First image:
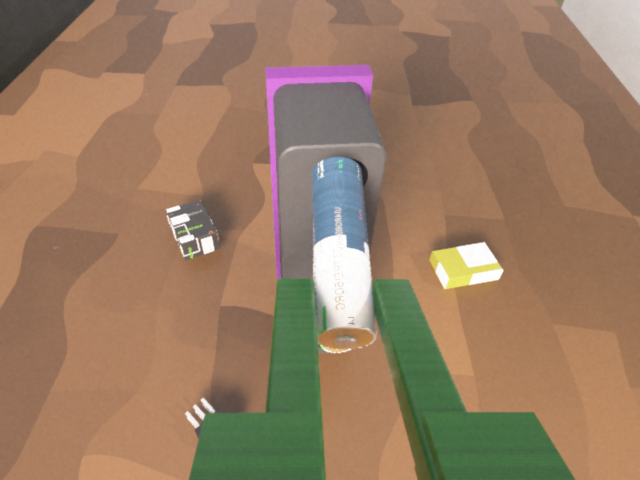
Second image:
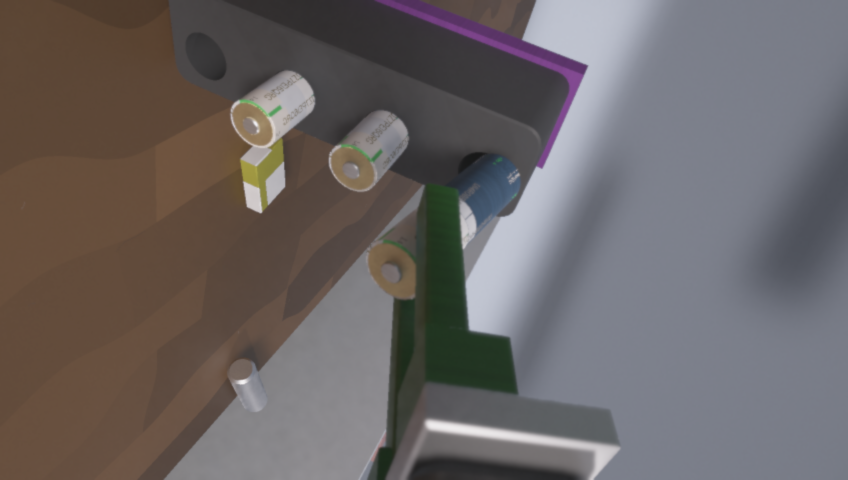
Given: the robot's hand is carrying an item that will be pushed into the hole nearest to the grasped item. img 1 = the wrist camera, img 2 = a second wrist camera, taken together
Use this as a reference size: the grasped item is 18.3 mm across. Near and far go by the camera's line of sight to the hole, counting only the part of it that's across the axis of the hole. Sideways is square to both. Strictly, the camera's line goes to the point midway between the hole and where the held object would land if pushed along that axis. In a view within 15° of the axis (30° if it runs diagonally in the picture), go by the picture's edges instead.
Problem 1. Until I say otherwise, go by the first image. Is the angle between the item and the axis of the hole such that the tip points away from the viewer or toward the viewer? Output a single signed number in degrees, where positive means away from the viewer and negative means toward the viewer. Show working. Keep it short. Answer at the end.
Tip at [336, 173]
50 mm back along its center line: [343, 293]
If it were straight, that would be at [359, 278]
The difference has a component of 14.0 px away from the viewer
At about 1.97 px/mm, that's 14.0 / 1.97 = 7.1 mm
Its back end leans asin(7.1 / 50) = 8° that way, so its tip points toward the viewer
Final answer: -8
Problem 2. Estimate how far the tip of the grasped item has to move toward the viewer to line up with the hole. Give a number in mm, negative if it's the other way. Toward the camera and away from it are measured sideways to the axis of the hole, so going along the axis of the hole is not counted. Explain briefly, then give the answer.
The first image: tip at [336, 173], hole at [343, 178]
The second image: tip at [496, 178], hole at [482, 175]
Let g be the gap along the axis, d the offset away from the first image's camera, and s the offset to the right in the first image
s ≈ -2.2 mm
In the first image it looks -2.4 mm out along the axis: 0.65 g + 0.76 d + 0.01 s = -2.4
In the second image it looks 4.5 mm across the axis (right is positive): -0.92 d + 0.4 s = 4.5
Solving: g = 3.2 mm, d = -5.8 mm
Final answer: -5.8
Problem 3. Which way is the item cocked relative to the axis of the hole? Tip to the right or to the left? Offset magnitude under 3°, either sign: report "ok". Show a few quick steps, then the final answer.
Tip at [336, 173]
50 mm back along its center line: [343, 293]
If it were straight, that would be at [359, 278]
The difference has a component of 20.0 px to the left
At about 3.28 px/mm, that's 20.0 / 3.28 = 6.1 mm
Its back end leans asin(6.1 / 50) = 7° that way, so its tip points to the right
Final answer: Right
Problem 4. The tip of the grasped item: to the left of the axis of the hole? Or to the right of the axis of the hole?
Left
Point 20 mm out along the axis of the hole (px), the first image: [352, 213]
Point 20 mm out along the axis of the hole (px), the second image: [464, 206]
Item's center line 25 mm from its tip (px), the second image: [463, 208]
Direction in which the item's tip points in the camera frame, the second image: [0.51, -0.46, 0.73]
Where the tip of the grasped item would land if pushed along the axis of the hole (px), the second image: [499, 173]
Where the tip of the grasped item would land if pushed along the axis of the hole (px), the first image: [335, 167]
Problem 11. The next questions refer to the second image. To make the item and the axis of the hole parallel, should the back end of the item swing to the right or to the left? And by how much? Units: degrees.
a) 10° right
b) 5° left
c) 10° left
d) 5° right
a
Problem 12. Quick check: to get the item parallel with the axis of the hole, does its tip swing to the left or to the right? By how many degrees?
10° left
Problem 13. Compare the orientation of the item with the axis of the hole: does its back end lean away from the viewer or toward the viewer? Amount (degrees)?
3° toward
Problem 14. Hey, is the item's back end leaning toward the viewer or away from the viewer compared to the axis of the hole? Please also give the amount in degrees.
3° toward
